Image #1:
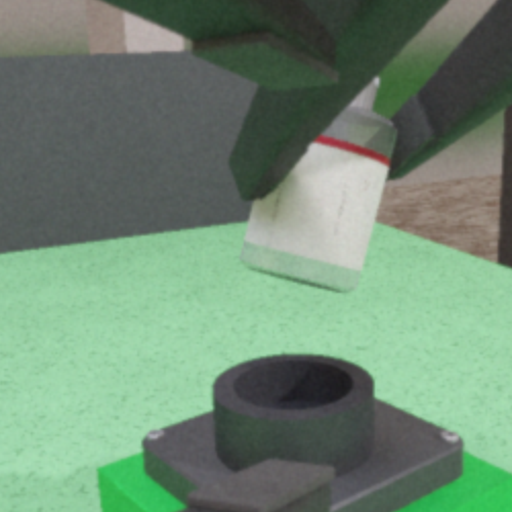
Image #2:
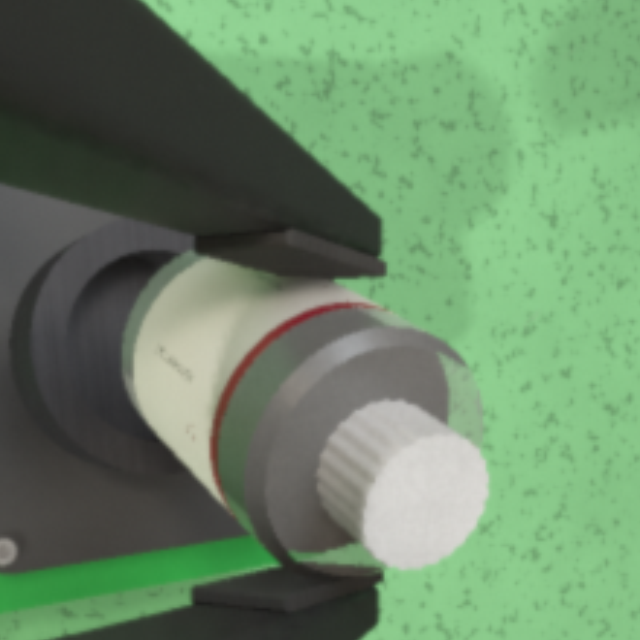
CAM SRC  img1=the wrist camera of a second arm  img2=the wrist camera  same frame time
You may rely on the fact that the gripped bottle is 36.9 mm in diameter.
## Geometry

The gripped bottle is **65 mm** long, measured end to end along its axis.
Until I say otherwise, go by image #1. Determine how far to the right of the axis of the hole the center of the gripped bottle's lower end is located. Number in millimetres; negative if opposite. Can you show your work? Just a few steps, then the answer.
Leading end at (296, 280), hole at (293, 383)
Gap along the axis ≈ 34.3 mm
Pushed straight in, it lands at (299, 383)
Its miss has a component of 5.9 px to the right
Scale that way ≈ 3.13 px/mm
Offset = 5.9 / 3.13 = 1.9 mm
So: +1.9

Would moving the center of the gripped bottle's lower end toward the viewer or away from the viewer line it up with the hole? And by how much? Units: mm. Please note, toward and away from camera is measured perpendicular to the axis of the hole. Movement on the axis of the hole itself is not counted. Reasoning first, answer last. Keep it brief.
Image #1: leading end at (296, 280), hole at (293, 383)
Image #2: leading end at (221, 343), hole at (161, 345)
Let g be the gap along the axis, d the offset away from image #1's camera, and s the offset to the right in image #1
s ≈ 1.9 mm
In image #1 it looks 31.4 mm out along the axis: 0.91 g + 0.41 d = 31.4
In image #2 it looks 1.5 mm across the axis (down is positive): 0.7 d + 0.72 s = 1.5
Solving: g = 34.4 mm, d = 0.2 mm
So: 0.2 mm toward

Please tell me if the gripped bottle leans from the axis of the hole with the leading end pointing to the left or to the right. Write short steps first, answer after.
Leading end at (296, 280)
30 mm back along its center line: (320, 185)
If it were straight, that would be at (293, 183)
The difference has a component of 27.7 px to the right
At about 3.33 px/mm, that's 27.7 / 3.33 = 8.3 mm
Its rear end leans asin(8.3 / 30) = 16° that way, so its leading end points to the left
So: left

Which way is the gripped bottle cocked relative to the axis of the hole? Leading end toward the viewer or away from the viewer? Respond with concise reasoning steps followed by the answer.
If it were straight, the gripped bottle would be seen about 73° from end-on
It's seen about 87° from end-on
Its rear end leans 87 - 73 = 14° away from the viewer, so its leading end points toward the viewer
So: toward
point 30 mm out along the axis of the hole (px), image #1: (290, 293)
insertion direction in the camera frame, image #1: [0.03, 0.96, 0.29]
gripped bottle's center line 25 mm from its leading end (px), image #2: (285, 393)
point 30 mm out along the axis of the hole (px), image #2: (216, 335)
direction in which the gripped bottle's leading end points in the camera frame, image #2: [-0.47, -0.37, 0.80]
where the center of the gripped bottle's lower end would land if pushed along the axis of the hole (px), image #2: (157, 354)

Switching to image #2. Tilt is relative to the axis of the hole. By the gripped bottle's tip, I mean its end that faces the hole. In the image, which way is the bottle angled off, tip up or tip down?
Tip up

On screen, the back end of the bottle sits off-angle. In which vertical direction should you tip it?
Up
